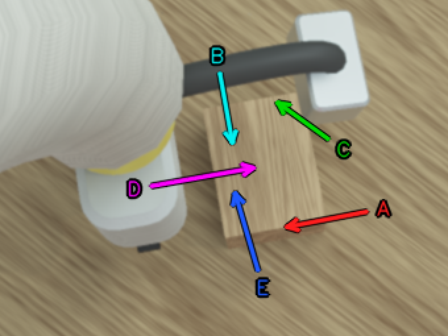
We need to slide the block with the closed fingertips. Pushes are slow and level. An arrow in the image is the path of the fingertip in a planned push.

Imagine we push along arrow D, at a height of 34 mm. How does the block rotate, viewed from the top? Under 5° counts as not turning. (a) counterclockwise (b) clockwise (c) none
c

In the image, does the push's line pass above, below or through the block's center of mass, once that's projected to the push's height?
Through it

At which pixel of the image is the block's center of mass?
(264, 171)

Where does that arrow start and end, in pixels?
From (151, 185) to (253, 167)
